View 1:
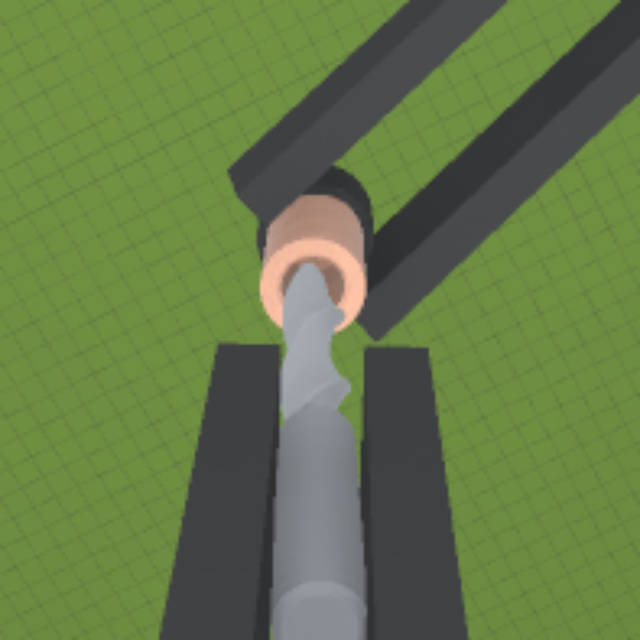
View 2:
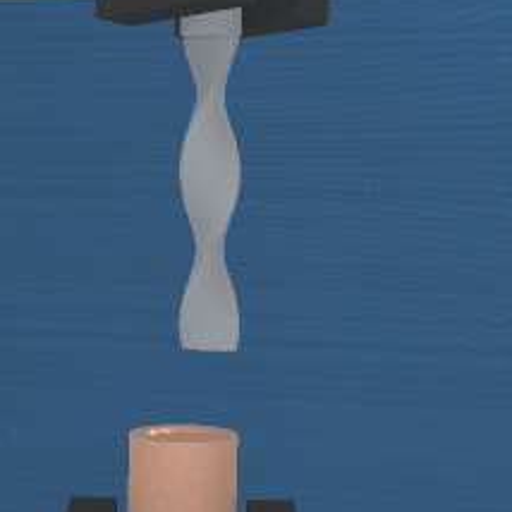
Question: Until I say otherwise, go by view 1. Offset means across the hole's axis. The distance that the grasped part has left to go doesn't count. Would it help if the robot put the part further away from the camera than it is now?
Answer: Yes
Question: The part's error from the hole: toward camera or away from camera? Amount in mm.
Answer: Toward camera, 4.1 mm.
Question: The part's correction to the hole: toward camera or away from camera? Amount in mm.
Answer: Away from camera, 4.1 mm.
